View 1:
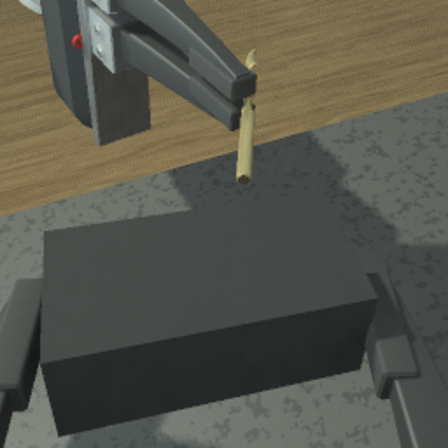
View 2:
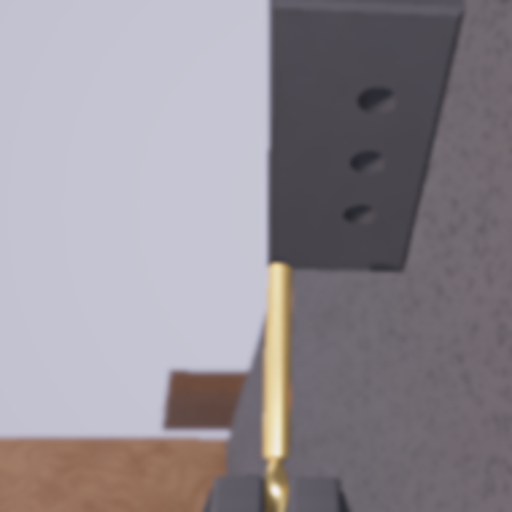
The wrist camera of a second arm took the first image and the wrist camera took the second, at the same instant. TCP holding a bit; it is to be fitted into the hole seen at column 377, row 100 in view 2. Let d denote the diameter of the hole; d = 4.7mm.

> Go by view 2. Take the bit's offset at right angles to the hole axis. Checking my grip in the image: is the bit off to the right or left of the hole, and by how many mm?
Left, 12.0 mm
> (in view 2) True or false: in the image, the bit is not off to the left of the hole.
False
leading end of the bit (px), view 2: (280, 266)
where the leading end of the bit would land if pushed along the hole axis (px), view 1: (253, 205)
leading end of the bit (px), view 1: (243, 180)
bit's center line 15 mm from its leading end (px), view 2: (278, 380)
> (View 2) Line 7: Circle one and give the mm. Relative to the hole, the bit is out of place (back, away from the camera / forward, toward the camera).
Back, away from the camera, 24.1 mm
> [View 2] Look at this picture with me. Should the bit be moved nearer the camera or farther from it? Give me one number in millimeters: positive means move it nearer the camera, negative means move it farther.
+24.1 mm
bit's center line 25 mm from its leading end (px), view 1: (248, 112)
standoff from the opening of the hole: 7.9 mm
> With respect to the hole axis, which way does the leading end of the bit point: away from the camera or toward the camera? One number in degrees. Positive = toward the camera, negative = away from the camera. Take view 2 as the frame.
16
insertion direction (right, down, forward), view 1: [0.26, 0.55, -0.79]
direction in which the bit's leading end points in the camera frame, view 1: [-0.02, 0.55, -0.84]
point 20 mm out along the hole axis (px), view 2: (383, 246)
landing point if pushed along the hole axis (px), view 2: (281, 217)
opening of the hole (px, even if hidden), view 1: (130, 263)
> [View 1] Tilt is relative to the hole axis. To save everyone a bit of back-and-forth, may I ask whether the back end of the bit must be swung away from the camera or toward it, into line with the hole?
Toward
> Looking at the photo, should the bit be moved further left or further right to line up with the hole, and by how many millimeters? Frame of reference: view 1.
Further left, 26.0 mm
